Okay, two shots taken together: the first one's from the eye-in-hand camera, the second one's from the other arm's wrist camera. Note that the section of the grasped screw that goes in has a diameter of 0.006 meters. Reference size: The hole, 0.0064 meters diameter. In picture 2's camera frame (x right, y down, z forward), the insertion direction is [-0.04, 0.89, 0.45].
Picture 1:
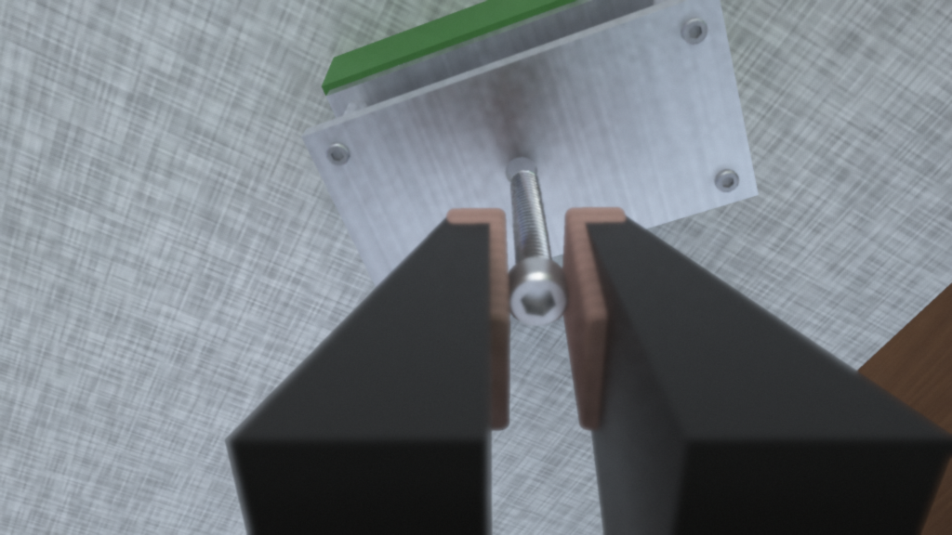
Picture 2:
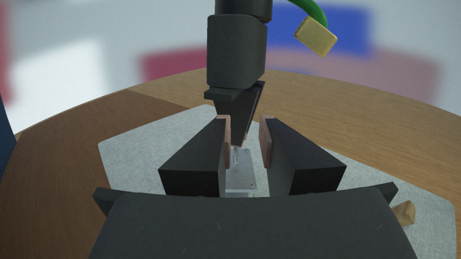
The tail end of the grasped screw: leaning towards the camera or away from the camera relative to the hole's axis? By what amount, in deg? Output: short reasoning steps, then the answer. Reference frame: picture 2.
If it were straight, the grasped screw would be seen about 53° from end-on
It's seen about 53° from end-on
Its tail end leans 53 - 53 = 0°
=> 0°
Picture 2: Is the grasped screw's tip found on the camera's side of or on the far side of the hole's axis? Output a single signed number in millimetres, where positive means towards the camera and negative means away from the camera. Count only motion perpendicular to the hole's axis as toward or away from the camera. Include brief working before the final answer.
Picture 2: tip at [235, 162], hole at [235, 164]
Picture 1: tip at [525, 183], hole at [521, 172]
Let g be the gap along the axis, d the offset away from picture 2's camera, and s the offset to the right in picture 2
s ≈ -0.7 mm
In picture 2 it looks 3.1 mm out along the axis: 0.79 g + 0.61 d = 3.1
In picture 1 it looks 0.5 mm across the axis (right is positive): -0.99 d - 0.16 s = 0.5
Solving: g = 4.2 mm, d = -0.4 mm
=> +0.4
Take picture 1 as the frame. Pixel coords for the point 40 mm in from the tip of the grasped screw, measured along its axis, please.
[537, 291]
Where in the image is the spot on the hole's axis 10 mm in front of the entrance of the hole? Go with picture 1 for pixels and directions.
[523, 192]
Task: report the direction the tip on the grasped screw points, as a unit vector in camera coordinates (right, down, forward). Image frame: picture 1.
[0.01, -0.50, 0.86]
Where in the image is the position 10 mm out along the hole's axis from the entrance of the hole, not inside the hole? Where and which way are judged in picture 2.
[236, 158]
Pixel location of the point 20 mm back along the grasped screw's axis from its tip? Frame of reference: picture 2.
[236, 148]
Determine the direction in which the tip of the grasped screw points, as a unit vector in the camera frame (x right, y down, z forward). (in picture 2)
[-0.02, 0.89, 0.45]
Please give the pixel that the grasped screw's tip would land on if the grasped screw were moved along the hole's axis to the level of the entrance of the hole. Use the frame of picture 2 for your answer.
[235, 165]
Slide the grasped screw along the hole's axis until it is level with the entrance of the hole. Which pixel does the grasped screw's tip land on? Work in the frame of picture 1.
[524, 174]
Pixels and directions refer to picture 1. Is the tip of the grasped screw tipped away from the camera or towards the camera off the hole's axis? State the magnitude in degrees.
towards, 1°
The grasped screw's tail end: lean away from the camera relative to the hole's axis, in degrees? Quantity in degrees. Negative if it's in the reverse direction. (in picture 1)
+1
